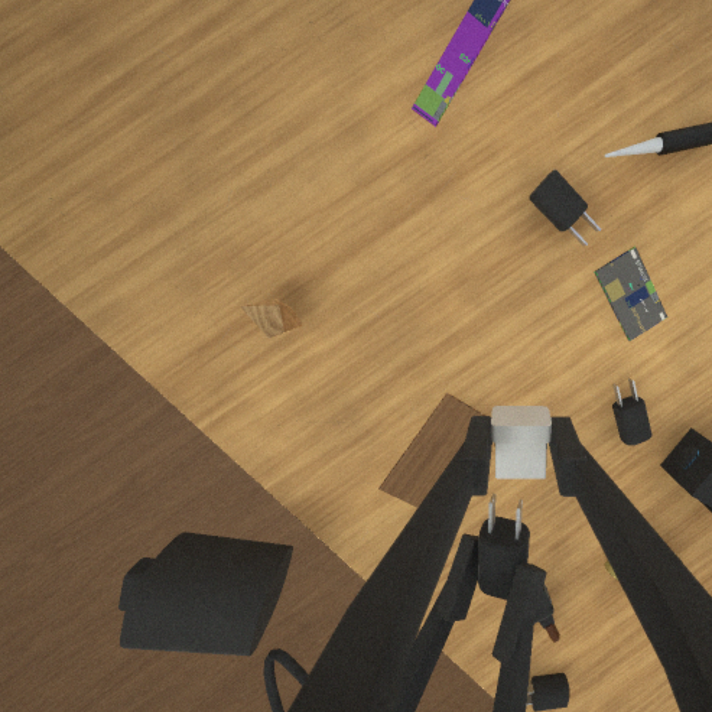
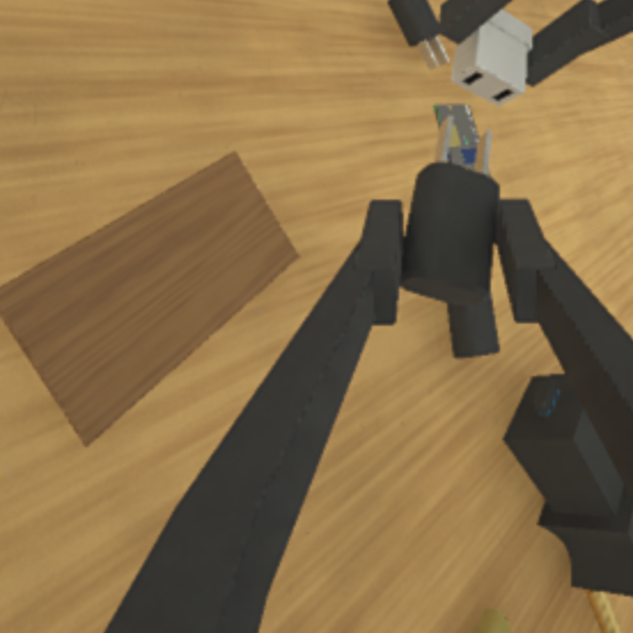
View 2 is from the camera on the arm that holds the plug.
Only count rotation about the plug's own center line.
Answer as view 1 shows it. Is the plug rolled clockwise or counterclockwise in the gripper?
Counterclockwise

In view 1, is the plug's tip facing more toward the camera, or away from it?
Toward
